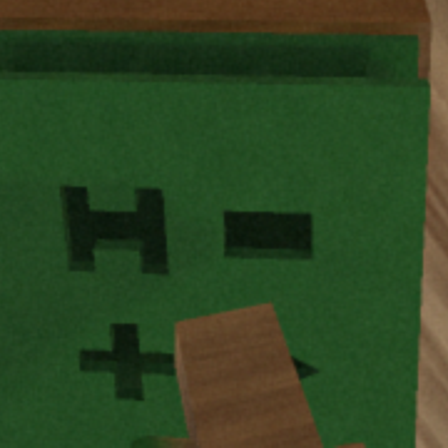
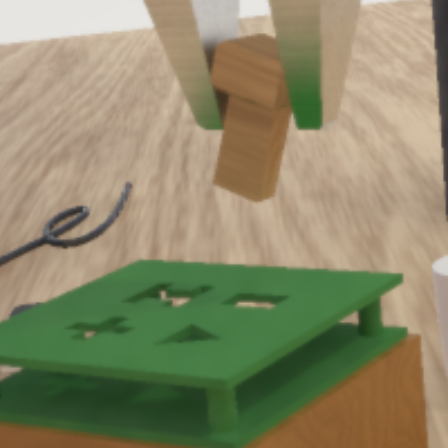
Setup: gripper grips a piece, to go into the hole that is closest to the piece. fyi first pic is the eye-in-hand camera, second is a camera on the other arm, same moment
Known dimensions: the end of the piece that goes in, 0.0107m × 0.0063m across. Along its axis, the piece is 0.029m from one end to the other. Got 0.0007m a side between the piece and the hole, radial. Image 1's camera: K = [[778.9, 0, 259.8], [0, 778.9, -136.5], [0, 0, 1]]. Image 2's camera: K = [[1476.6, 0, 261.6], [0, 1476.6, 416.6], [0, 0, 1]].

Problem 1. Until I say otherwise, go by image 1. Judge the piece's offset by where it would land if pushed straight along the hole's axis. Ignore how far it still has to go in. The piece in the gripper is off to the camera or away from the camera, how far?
To the camera, 4.9 mm.

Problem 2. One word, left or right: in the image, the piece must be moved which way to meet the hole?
right

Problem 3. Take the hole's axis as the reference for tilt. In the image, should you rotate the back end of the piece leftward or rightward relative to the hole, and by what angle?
Leftward, 19°

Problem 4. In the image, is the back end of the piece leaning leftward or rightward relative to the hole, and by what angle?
Rightward, 19°

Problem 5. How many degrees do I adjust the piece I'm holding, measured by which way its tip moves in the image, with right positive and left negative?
19°

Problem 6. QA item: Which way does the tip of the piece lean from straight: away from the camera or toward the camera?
The tip leans 4° away from the camera.

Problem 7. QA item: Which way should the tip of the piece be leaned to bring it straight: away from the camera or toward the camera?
The tip should be leaned 4° toward the camera.

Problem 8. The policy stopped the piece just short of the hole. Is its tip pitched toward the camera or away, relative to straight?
Its tip is pitched away from the camera.
